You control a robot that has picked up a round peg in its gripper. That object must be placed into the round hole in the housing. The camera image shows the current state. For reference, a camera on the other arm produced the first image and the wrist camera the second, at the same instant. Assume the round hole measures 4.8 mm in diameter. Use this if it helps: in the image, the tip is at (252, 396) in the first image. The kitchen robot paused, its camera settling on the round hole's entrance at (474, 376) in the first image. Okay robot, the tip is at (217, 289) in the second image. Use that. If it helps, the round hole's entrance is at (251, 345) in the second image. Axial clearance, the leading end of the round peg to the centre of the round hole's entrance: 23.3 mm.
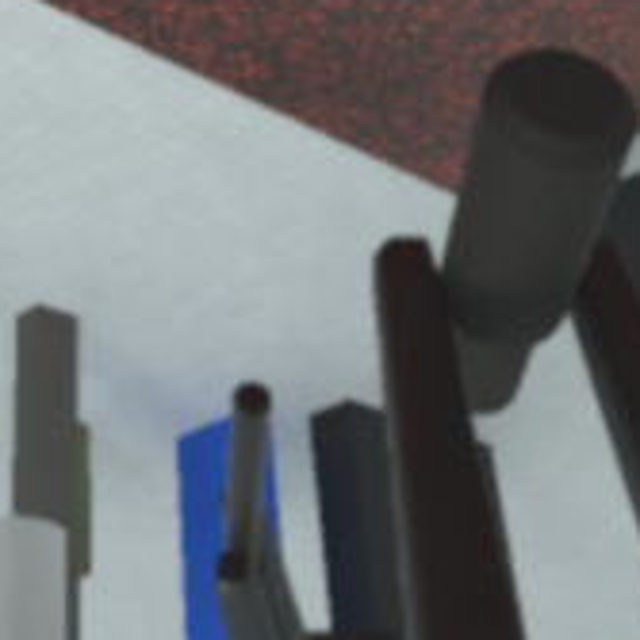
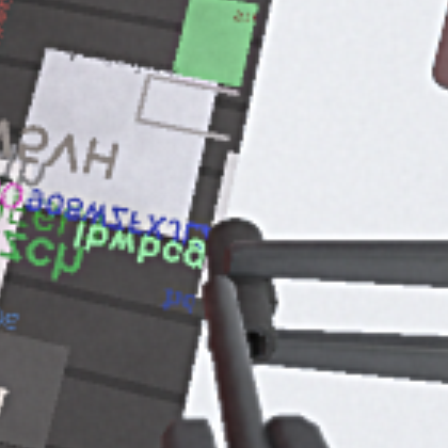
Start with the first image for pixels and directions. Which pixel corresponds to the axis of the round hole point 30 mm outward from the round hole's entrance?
(433, 509)
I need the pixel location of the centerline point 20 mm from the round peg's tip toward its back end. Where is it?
(245, 479)
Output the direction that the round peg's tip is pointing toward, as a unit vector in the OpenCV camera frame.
[0.00, -0.71, -0.70]
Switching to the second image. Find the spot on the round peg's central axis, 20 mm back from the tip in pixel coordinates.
(231, 361)
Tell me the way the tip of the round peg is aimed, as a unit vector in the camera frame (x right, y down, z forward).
[0.12, -0.38, 0.92]
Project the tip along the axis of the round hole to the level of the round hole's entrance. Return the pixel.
(209, 224)
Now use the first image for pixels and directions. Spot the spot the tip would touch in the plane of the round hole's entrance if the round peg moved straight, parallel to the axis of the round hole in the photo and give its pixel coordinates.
(260, 285)
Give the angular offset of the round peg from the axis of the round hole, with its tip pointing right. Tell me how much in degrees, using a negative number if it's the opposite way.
0
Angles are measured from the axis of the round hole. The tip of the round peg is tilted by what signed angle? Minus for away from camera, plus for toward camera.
-2°
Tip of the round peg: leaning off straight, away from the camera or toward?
Away
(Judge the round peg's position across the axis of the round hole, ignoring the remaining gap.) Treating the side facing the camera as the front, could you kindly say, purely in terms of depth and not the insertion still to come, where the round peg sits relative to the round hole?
Behind it
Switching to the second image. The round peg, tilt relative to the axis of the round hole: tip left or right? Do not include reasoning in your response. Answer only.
Left
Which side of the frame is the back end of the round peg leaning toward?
Right
